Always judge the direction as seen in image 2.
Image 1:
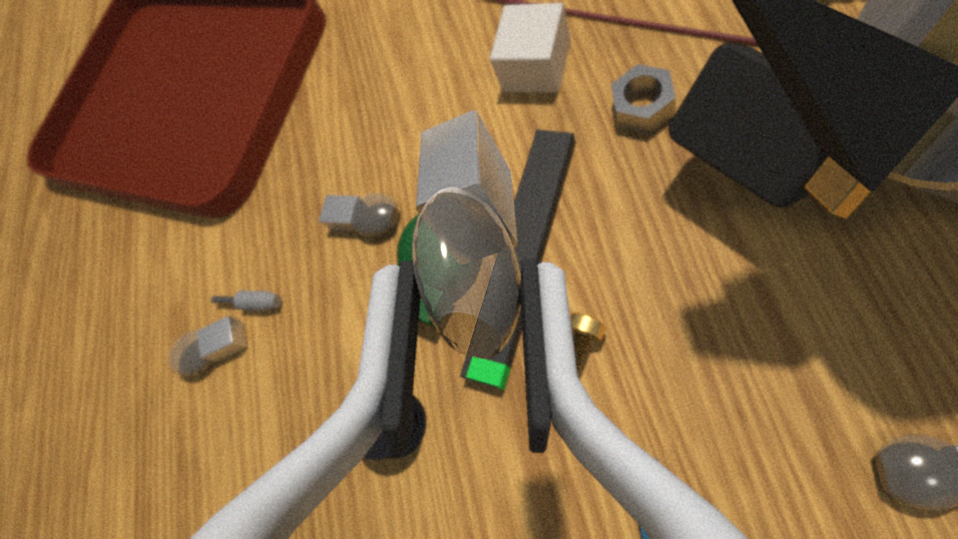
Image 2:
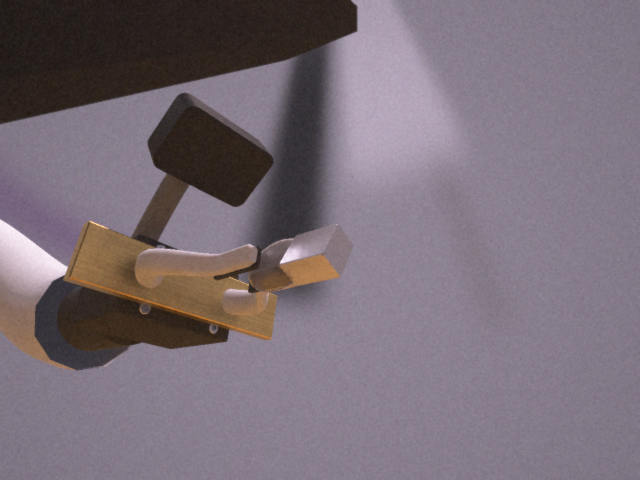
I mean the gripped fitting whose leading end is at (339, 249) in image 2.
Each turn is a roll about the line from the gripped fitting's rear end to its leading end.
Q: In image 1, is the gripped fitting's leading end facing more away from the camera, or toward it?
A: away
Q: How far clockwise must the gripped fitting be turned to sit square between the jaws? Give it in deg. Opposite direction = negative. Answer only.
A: -24
